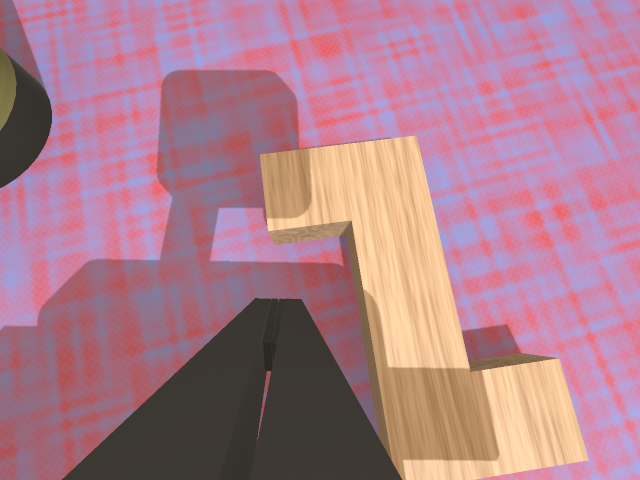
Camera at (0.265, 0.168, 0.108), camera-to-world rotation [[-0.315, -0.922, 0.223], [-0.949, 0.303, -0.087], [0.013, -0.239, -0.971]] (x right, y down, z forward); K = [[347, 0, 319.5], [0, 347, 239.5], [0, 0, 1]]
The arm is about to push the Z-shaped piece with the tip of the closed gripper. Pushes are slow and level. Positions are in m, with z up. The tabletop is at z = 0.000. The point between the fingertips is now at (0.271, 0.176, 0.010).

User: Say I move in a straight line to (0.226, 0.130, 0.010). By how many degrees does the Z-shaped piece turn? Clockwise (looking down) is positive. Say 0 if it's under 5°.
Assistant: -30

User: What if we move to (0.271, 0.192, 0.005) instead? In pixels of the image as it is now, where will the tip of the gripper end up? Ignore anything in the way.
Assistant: (226, 331)
